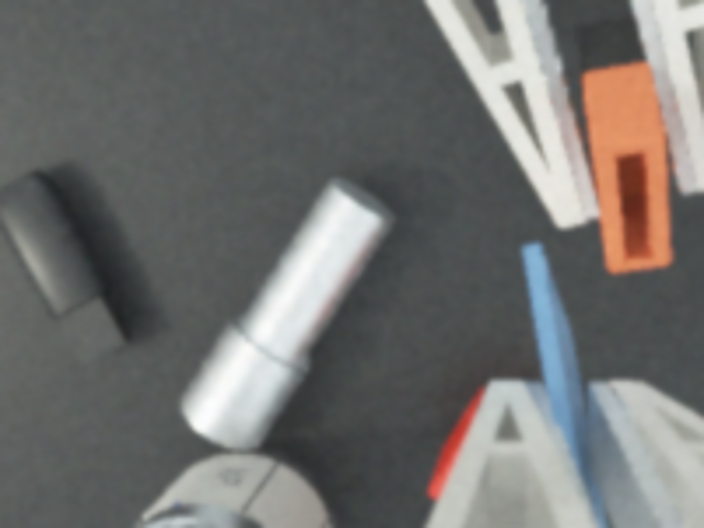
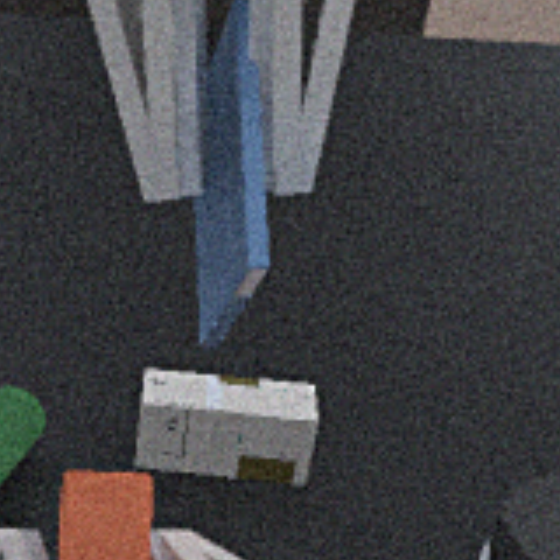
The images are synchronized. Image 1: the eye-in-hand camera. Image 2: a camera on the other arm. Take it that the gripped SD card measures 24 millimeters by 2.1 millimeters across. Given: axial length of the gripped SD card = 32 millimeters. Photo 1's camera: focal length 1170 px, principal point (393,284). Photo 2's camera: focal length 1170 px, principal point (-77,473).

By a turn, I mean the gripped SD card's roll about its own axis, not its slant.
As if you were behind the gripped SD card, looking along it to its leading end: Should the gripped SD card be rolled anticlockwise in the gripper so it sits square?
no
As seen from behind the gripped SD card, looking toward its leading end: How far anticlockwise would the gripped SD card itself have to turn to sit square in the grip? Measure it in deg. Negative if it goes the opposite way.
-17
